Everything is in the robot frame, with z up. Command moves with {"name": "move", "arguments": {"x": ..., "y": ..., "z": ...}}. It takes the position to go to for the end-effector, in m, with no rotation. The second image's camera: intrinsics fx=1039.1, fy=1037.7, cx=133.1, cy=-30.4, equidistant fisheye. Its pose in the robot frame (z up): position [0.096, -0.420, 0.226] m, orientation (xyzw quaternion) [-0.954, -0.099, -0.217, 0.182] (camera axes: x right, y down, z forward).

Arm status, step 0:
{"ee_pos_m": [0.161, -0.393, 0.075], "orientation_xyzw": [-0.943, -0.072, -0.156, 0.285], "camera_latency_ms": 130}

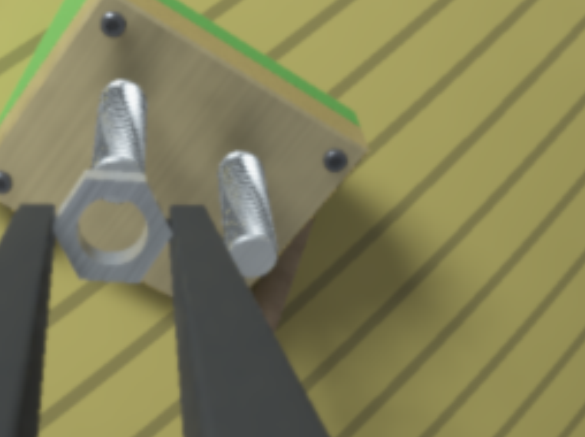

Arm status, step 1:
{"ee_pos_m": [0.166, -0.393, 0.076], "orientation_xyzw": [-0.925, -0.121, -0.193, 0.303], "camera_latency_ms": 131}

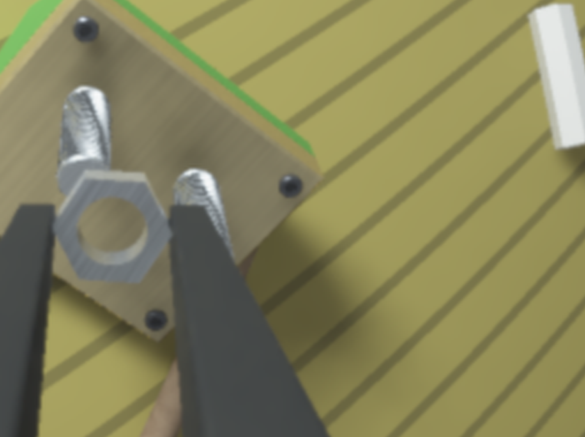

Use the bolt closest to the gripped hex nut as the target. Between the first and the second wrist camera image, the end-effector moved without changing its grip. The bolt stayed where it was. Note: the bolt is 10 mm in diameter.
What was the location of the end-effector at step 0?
[0.161, -0.393, 0.075]
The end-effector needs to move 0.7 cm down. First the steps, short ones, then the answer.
Now at [0.166, -0.393, 0.076]
Move by [0.000, 0.000, -0.007]
x: 0.166 + 0.000 = 0.166
y: -0.393 + 0.000 = -0.393
z: 0.076 - 0.007 = 0.069
Final answer: {"name": "move", "arguments": {"x": 0.166, "y": -0.393, "z": 0.069}}
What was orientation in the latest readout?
[-0.925, -0.121, -0.193, 0.303]
